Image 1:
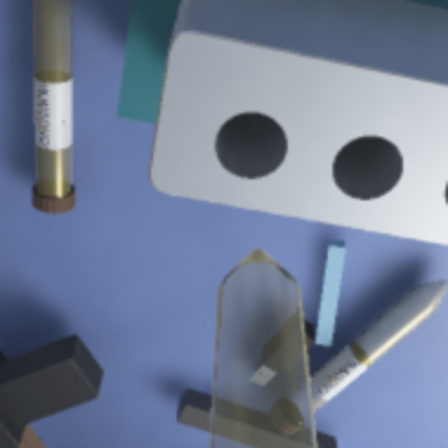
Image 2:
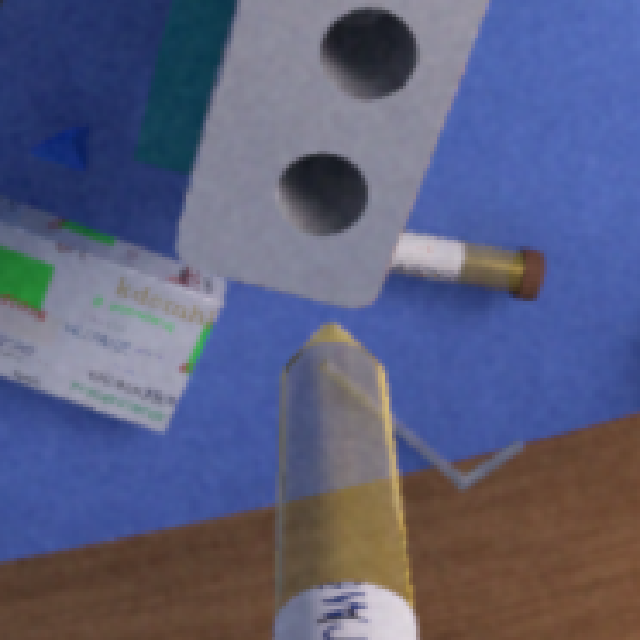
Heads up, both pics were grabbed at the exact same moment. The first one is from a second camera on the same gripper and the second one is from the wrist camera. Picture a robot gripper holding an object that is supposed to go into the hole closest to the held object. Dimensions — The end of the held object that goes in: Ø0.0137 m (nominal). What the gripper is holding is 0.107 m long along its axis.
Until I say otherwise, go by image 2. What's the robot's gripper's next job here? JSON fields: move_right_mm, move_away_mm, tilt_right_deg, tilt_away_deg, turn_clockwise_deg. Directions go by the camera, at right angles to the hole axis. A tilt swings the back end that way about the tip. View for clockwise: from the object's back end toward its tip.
{"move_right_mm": -0.4, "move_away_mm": 0.7, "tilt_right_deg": 0, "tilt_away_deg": 0, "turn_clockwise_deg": 0}
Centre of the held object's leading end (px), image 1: (257, 256)
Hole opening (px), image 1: (251, 146)
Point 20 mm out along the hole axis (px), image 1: (252, 186)
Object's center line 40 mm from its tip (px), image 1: (262, 418)
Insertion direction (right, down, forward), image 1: [-0.02, -0.51, 0.86]
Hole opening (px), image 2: (322, 195)
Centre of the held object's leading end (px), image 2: (330, 333)
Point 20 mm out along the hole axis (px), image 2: (324, 247)
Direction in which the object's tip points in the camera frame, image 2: [-0.02, -0.52, 0.86]
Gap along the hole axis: 47 mm
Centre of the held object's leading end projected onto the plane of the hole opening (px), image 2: (324, 191)
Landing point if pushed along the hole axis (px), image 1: (254, 147)
